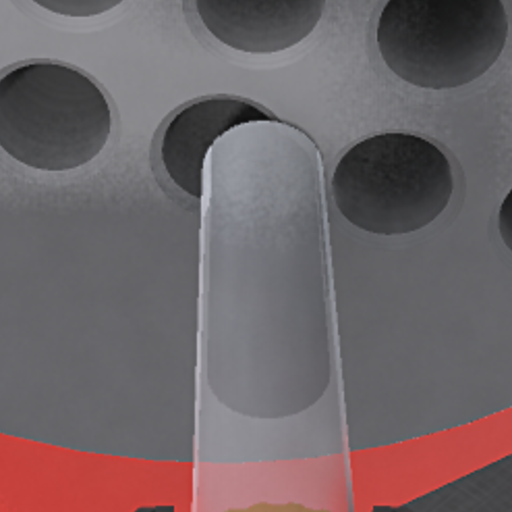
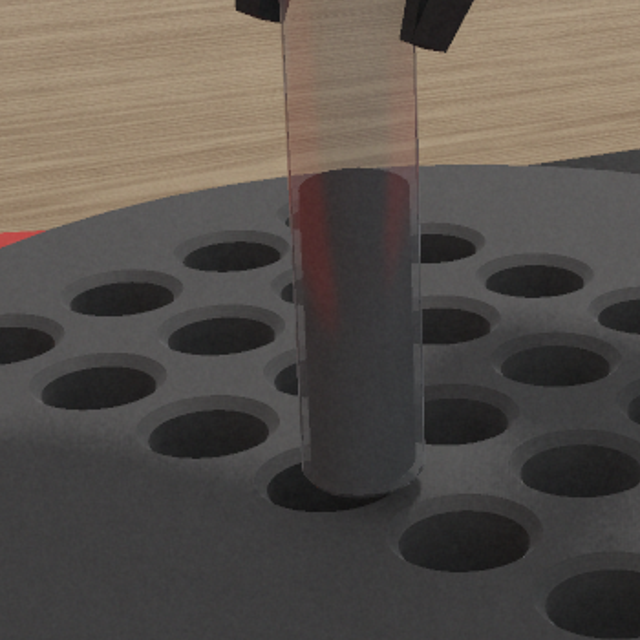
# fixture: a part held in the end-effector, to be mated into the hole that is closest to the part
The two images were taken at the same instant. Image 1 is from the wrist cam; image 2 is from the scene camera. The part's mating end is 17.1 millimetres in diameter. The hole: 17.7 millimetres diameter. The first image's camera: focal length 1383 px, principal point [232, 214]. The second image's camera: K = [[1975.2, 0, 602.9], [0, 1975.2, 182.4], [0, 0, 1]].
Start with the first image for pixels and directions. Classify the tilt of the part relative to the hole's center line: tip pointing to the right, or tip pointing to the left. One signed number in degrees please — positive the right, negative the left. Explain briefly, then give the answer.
Tip at [262, 167]
50 mm back along its center line: [270, 418]
If it were straight, that would be at [256, 404]
The difference has a component of 14.8 px to the right
At about 8.84 px/mm, that's 14.8 / 8.84 = 1.7 mm
Its back end leans asin(1.7 / 50) = 2° that way, so its tip points to the left
Answer: -2

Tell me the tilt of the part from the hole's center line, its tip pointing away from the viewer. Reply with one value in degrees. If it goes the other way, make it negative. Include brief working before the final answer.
Tip at [262, 167]
50 mm back along its center line: [270, 418]
If it were straight, that would be at [256, 404]
The difference has a component of 13.8 px away from the viewer
At about 6.64 px/mm, that's 13.8 / 6.64 = 2.1 mm
Its back end leans asin(2.1 / 50) = 2° that way, so its tip points toward the viewer
Answer: -2

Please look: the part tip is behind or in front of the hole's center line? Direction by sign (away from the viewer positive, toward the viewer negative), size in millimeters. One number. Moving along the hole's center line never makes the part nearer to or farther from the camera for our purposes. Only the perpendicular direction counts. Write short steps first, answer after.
The first image: tip at [262, 167], hole at [222, 158]
The second image: tip at [363, 469], hole at [329, 475]
Let g be the gap along the axis, d the offset away from the first image's camera, and s the offset to the right in the first image
s ≈ 5.8 mm
In the first image it looks 0.9 mm out along the axis: 0.53 g + 0.85 d - 0.02 s = 0.9
In the second image it looks 0.6 mm out along the axis: 0.89 g - 0.37 d - 0.28 s = 0.6
Solving: g = 2.4 mm, d = -0.3 mm
Answer: -0.3

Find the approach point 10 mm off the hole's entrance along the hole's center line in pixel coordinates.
[219, 196]

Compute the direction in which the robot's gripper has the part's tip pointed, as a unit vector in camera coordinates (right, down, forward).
[0.00, -0.60, 0.80]

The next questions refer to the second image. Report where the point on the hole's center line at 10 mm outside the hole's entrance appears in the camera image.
[326, 412]

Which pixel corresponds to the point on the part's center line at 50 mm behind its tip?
[352, 136]

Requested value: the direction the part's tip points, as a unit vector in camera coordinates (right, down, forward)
[-0.02, 0.92, 0.38]

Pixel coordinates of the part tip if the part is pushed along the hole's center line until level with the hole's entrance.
[364, 484]

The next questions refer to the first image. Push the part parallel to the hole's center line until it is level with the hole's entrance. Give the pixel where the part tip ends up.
[262, 158]
